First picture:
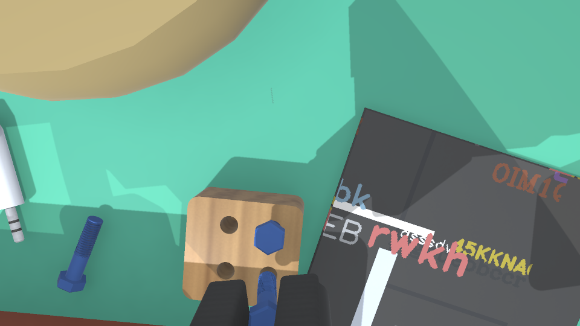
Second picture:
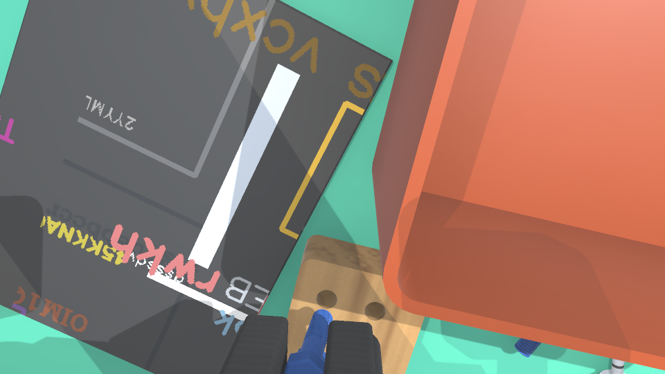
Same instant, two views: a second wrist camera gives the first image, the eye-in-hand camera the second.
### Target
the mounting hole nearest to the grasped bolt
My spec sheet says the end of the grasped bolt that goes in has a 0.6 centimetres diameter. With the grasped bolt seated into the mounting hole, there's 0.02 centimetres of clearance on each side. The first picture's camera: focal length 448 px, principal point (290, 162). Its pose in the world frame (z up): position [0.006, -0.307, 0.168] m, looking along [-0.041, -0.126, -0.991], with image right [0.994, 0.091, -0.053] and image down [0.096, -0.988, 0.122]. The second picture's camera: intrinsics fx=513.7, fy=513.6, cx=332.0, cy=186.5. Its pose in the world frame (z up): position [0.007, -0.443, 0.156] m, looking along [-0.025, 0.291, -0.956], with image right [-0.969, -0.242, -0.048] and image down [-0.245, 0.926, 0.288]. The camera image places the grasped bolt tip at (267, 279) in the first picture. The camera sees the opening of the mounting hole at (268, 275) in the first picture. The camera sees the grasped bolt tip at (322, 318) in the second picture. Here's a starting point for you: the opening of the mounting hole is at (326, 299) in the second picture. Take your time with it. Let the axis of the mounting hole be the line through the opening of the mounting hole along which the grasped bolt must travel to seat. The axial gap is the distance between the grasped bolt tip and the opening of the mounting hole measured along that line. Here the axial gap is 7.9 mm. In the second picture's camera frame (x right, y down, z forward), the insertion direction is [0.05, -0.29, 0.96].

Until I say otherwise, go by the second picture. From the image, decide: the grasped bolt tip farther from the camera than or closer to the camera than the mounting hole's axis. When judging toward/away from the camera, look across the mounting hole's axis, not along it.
Farther
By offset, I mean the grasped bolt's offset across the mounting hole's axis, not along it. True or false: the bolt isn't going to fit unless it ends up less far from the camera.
True
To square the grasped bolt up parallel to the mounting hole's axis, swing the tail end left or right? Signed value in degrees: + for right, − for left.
5
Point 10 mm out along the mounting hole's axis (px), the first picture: (265, 286)
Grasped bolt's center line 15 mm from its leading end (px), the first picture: (266, 300)
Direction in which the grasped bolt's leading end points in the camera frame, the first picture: [-0.04, -0.16, 0.99]
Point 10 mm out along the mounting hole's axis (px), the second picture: (324, 317)
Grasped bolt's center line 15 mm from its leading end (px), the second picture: (313, 346)
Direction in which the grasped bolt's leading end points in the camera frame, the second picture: [0.13, -0.24, 0.96]
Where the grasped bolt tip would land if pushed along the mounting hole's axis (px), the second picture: (324, 304)
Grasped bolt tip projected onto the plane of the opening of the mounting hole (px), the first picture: (269, 270)
